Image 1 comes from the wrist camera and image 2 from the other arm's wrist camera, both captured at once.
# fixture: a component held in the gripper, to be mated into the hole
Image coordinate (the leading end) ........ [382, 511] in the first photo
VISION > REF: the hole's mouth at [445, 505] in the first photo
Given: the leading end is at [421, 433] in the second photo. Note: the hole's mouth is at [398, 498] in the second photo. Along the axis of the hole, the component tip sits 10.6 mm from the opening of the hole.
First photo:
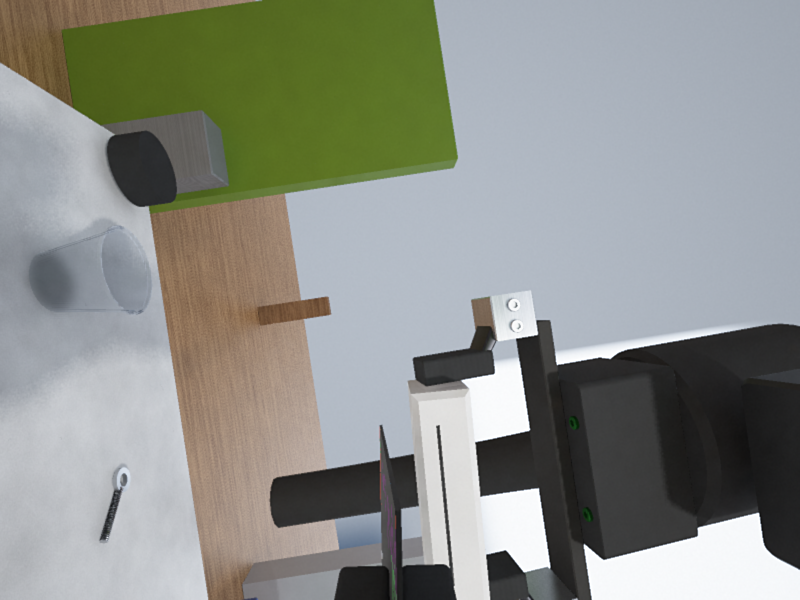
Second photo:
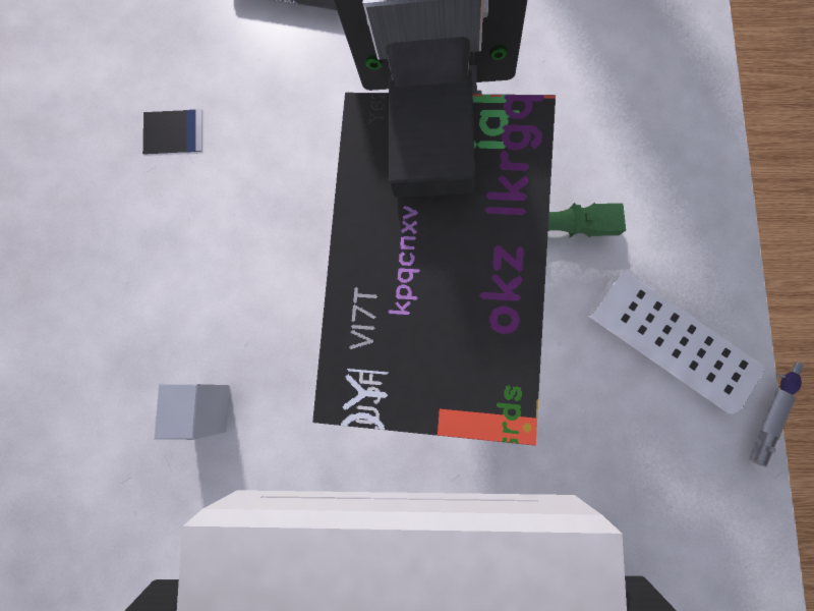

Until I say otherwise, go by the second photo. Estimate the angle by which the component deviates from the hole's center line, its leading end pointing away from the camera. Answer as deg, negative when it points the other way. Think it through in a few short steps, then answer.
Leading end at [421, 433]
50 mm back along its center line: [436, 230]
If it were straight, that would be at [420, 233]
The difference has a component of 3.7 px closer to the camera
At about 1.25 px/mm, that's 3.7 / 1.25 = 3.0 mm
Its back end leans asin(3.0 / 50) = 3° that way, so its leading end points farther from the camera
So: 3

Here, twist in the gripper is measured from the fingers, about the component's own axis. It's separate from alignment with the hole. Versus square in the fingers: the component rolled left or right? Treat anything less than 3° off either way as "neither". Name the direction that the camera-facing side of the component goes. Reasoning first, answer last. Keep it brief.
Across its leading end, its midline runs from [318, 423] to [529, 444]
Square in the fingers, that would run from [318, 423] to [529, 444]
So it's rolled about 0°
So: neither

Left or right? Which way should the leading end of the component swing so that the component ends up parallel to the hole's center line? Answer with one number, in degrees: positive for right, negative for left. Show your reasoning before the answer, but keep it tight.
Leading end at [421, 433]
50 mm back along its center line: [436, 230]
If it were straight, that would be at [420, 233]
The difference has a component of 15.5 px right
At about 3.94 px/mm, that's 15.5 / 3.94 = 3.9 mm
Its back end leans asin(3.9 / 50) = 4° that way, so its leading end points left
So: 4

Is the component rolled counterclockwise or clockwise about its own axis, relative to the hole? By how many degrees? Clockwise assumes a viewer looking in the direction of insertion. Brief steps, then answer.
Across its leading end, its midline runs from [318, 423] to [529, 444]
Matched to the hole, that would run from [316, 424] to [528, 443]
So it's rolled about 4° clockwise
So: clockwise, 4°

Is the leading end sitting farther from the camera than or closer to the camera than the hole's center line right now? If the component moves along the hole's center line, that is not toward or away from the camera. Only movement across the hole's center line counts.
farther

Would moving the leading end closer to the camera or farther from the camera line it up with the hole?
closer

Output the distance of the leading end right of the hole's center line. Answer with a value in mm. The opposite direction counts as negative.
5.0
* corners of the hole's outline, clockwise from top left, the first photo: [436, 428], [440, 428], [454, 582], [450, 583]
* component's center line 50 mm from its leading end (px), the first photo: [389, 588]
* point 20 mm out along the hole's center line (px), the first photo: [453, 532]
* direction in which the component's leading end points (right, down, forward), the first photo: [-0.07, 0.10, 0.99]
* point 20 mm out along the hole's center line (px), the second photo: [398, 395]
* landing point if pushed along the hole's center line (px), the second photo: [421, 479]
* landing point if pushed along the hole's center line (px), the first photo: [382, 498]
